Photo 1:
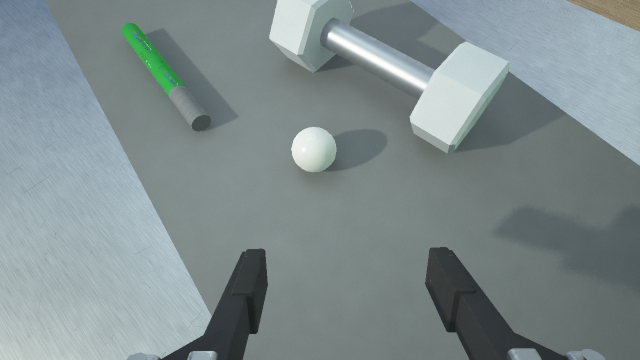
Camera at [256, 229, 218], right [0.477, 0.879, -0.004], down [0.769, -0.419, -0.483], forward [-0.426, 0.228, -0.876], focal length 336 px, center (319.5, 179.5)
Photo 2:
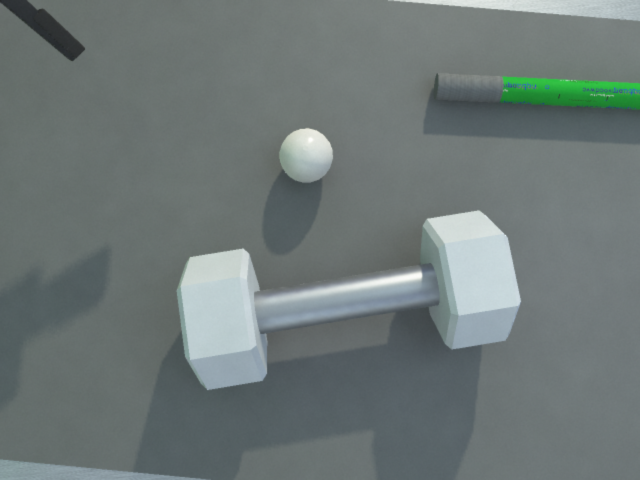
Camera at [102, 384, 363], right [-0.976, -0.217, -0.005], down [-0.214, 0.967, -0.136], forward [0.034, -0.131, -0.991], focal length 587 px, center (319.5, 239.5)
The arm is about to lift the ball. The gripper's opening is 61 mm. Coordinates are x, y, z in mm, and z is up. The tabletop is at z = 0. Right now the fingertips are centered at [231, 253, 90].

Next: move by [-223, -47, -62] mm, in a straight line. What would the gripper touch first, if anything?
Nothing

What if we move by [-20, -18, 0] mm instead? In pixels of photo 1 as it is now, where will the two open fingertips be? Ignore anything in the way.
[204, 245] and [358, 244]

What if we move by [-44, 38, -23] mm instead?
[305, 169] and [421, 168]

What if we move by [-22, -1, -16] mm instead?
[249, 234] and [384, 233]

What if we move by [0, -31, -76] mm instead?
[235, 328] and [345, 327]
